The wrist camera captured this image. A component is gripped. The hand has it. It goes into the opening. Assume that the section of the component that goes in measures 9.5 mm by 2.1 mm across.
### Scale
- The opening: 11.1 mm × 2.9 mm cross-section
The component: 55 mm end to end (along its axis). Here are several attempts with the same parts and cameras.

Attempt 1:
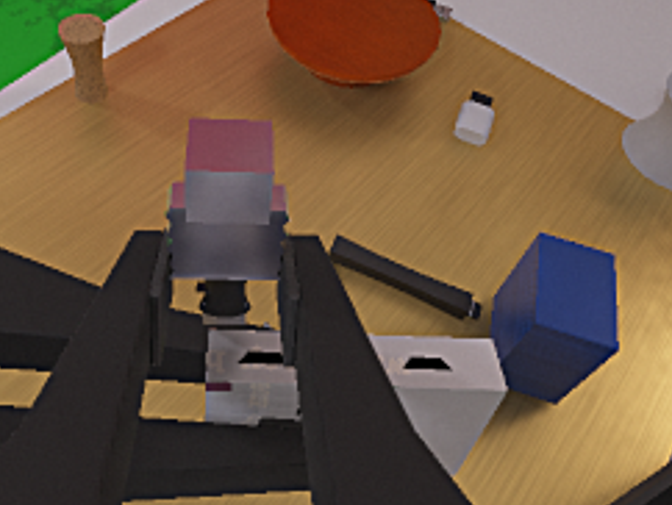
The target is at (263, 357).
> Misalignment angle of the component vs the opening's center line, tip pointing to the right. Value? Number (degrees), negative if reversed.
0
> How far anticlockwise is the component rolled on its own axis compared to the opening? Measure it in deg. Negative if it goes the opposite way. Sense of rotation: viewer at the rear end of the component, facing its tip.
1
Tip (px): (224, 320)
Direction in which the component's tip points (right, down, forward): [-0.07, 0.73, 0.68]
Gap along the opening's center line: 0.2 mm

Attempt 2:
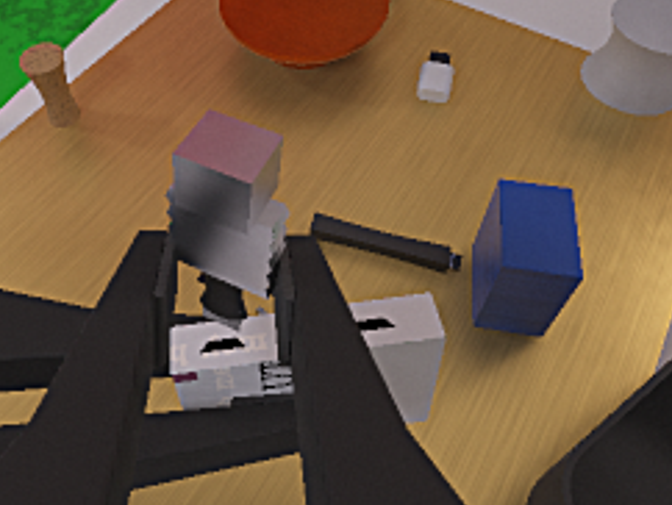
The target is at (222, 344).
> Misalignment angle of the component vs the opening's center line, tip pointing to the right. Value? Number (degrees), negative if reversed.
-7
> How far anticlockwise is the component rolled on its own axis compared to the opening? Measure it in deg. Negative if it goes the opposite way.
-31
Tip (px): (223, 320)
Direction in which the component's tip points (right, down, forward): [-0.07, 0.73, 0.68]
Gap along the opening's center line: 11.0 mm

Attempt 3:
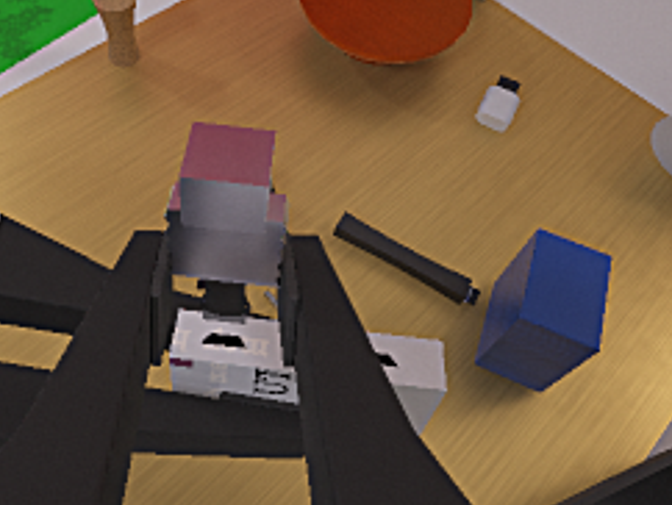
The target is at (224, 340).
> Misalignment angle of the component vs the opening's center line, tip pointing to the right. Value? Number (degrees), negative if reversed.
0
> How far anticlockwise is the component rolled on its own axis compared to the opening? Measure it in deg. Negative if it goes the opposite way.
0
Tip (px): (224, 318)
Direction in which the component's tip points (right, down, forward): [-0.06, 0.70, 0.71]
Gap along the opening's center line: 10.5 mm

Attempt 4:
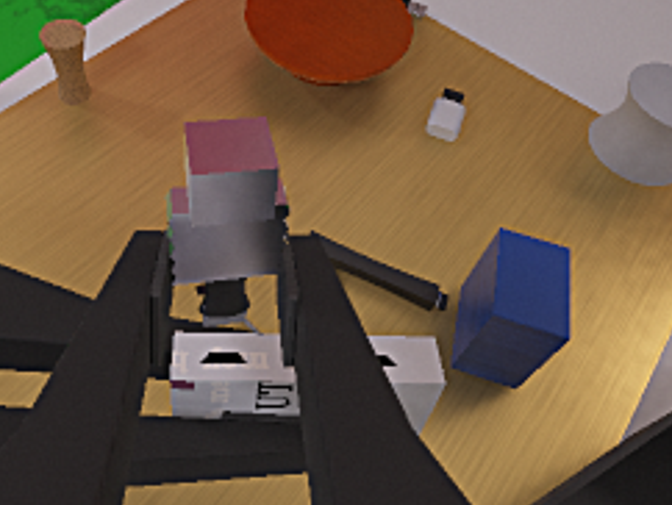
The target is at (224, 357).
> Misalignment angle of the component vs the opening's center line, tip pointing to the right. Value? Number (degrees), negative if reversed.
0
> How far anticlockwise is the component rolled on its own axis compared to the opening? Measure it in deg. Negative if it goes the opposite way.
9
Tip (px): (224, 320)
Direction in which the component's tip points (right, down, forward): [-0.07, 0.73, 0.68]
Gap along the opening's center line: 13.2 mm
